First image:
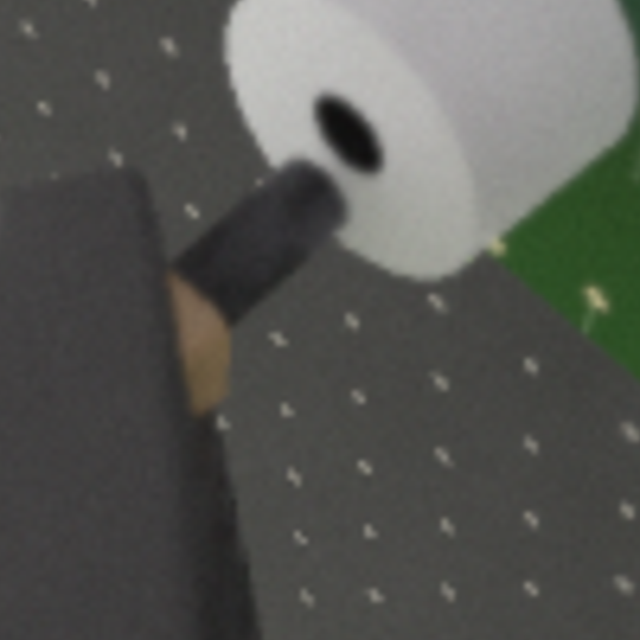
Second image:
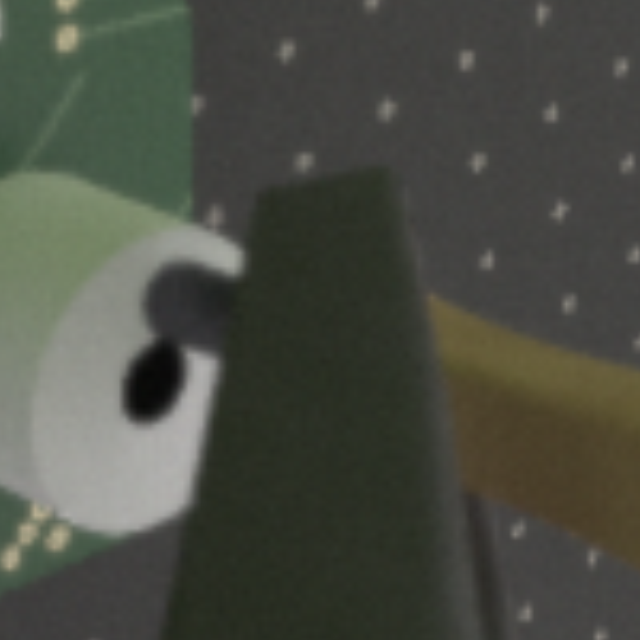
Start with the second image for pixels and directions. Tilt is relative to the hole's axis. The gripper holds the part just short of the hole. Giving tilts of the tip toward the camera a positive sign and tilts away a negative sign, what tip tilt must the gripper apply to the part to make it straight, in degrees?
+3.9°
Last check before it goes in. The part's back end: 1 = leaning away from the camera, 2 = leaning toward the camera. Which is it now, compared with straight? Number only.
2
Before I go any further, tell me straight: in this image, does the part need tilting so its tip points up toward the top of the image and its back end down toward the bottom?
Yes
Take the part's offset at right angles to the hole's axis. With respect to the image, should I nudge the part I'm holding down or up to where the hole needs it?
down
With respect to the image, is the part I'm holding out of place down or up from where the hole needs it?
up
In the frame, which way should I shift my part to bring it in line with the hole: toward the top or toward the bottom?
bottom
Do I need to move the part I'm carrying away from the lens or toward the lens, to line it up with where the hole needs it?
I need to move it away from the lens.
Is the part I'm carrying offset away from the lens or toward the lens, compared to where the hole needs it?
It's offset toward the lens.
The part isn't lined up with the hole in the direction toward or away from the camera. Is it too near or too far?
Too near
